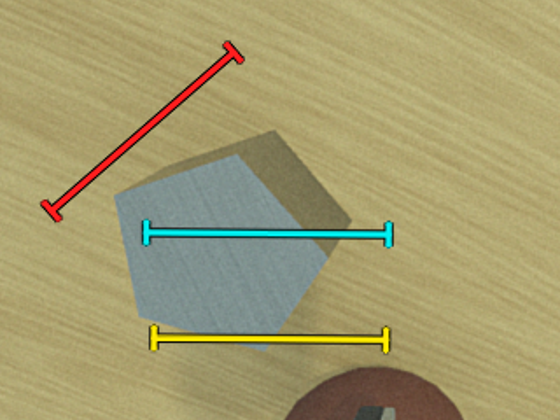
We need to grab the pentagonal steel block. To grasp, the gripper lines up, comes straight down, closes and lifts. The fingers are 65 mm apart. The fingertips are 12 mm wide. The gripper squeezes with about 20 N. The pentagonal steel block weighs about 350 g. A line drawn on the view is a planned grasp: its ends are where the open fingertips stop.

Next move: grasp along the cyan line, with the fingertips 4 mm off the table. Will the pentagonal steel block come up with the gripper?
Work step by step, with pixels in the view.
Open fingertips: (146, 232) and (388, 234)
Way in: clear.
The fingers overlap it by 23 mm from their tips.
Width at the pads: 47 mm
Once gripped, the pads press on it head-on.
Weight: about 350 g
Center of mass: (237, 238), 3 mm horizontally from the middle of where it's gripped
The pads can hold that.
Answer: Yes
